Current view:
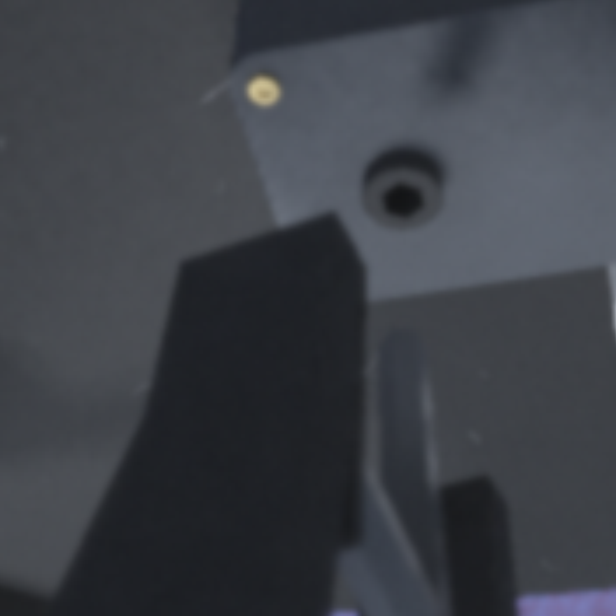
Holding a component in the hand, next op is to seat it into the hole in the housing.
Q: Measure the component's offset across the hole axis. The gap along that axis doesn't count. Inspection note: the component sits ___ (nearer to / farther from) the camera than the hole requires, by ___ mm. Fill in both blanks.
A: Nearer to, 5 mm
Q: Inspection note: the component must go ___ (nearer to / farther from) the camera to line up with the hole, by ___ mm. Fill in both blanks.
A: Farther from, 5 mm
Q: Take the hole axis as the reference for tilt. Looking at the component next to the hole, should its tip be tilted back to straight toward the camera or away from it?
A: Its tip should be tilted back toward the camera.
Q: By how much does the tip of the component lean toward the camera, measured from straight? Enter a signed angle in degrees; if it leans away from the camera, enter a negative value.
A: -22°
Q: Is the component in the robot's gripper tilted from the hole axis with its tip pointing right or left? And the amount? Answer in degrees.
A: 1 degree left
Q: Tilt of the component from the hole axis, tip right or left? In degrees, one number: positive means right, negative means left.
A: -1
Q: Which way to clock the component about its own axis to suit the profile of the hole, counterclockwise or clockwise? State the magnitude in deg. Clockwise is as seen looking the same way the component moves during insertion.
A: 11 degrees clockwise
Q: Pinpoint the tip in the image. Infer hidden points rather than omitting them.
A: [402, 347]
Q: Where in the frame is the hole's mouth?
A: [402, 200]
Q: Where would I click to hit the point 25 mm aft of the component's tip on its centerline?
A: [406, 431]
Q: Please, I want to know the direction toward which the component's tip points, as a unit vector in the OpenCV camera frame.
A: [0.00, -0.49, 0.87]
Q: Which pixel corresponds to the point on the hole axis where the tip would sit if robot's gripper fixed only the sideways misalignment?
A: [405, 373]
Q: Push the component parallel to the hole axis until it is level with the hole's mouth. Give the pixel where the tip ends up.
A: [399, 174]
